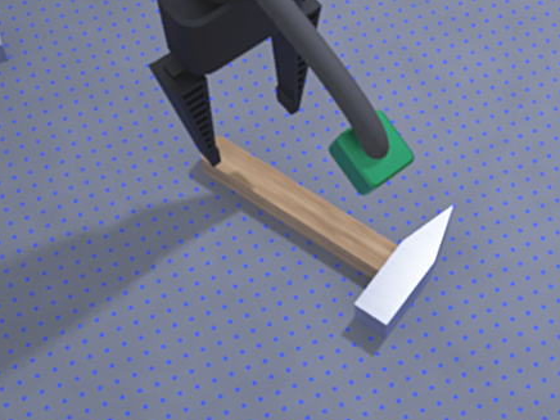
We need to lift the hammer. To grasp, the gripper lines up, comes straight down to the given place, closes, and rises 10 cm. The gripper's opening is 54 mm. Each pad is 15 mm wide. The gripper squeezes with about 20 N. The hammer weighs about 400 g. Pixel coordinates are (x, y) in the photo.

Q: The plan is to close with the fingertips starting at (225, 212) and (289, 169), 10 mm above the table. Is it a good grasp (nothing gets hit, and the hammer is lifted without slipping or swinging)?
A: No
